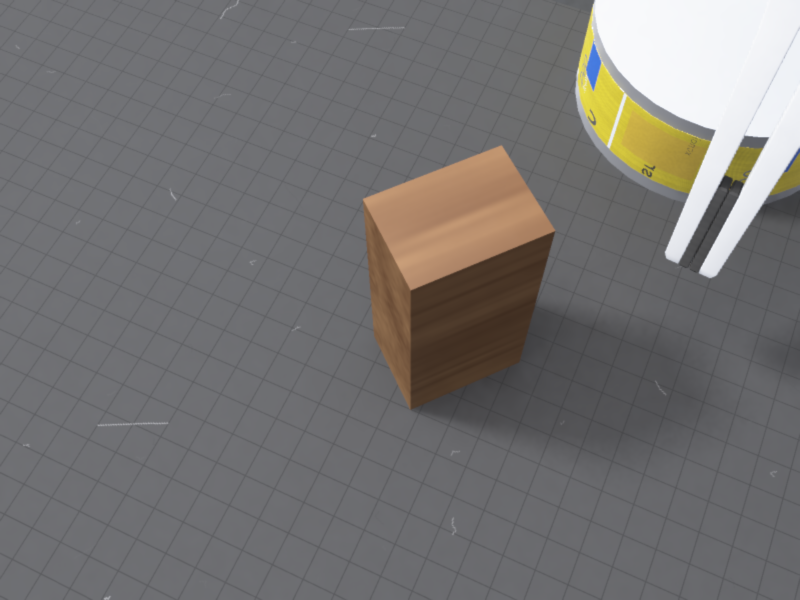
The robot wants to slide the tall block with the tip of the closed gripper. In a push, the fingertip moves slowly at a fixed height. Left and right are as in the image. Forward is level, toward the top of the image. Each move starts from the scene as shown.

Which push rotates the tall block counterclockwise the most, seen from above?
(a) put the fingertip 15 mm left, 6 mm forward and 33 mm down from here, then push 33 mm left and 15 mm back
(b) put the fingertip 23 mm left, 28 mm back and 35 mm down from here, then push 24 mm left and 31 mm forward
(b)

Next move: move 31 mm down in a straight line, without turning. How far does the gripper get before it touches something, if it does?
All the way

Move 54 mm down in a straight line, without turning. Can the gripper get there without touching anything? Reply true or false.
false
